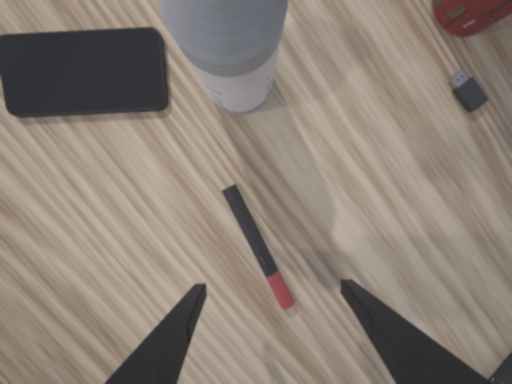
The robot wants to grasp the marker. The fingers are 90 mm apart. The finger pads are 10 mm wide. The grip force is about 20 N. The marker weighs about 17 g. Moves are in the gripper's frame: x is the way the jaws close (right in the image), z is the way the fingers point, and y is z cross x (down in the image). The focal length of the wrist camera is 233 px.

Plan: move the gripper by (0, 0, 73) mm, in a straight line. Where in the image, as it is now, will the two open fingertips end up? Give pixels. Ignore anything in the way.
(221, 250) and (313, 247)

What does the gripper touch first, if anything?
Nothing

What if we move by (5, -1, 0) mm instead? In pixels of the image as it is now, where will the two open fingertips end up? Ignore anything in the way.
(213, 288) and (347, 284)

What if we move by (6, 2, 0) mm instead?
(214, 291) and (348, 288)
